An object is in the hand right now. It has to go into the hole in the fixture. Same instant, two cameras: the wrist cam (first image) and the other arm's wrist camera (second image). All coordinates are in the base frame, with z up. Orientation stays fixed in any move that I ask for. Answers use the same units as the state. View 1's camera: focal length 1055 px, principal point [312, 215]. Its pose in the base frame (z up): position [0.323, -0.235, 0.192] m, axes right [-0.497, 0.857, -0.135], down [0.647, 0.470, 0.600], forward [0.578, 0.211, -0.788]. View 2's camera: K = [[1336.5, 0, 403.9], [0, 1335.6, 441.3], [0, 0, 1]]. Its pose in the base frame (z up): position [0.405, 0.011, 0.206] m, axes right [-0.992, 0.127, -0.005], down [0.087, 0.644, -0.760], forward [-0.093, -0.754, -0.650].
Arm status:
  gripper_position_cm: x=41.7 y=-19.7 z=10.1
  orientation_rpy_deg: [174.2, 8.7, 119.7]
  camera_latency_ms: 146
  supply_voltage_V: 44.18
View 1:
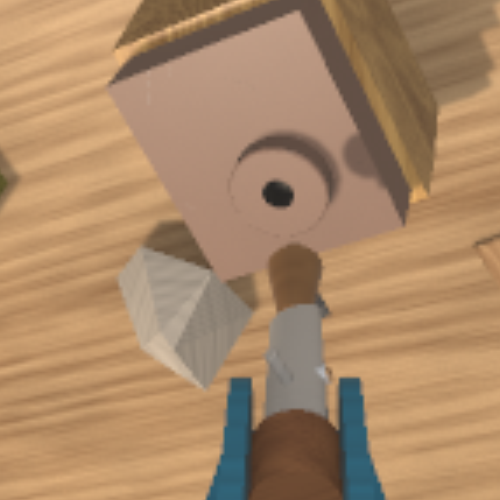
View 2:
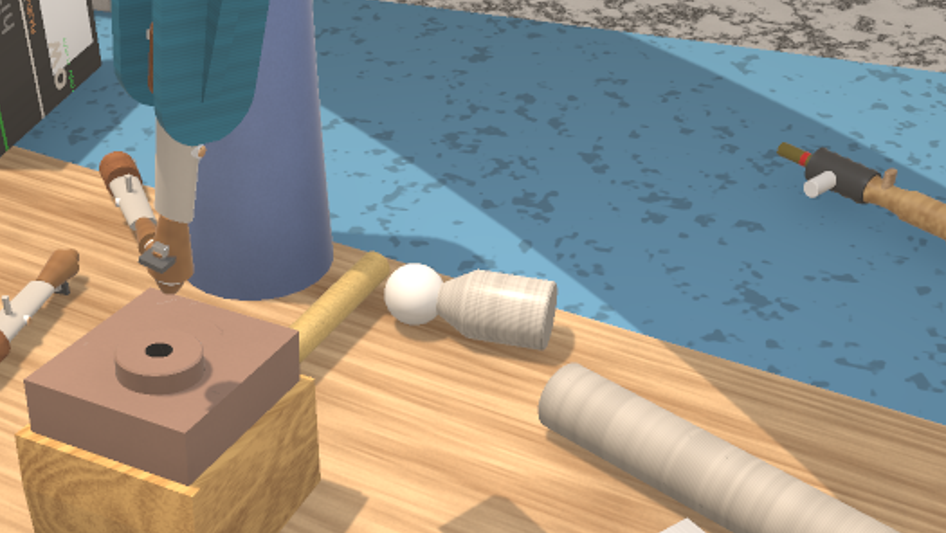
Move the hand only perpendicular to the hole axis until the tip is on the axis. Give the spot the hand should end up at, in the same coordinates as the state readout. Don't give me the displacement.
x=42.0 y=-20.2 z=10.1
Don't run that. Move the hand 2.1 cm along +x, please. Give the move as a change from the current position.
x=2.1 y=0.0 z=0.0
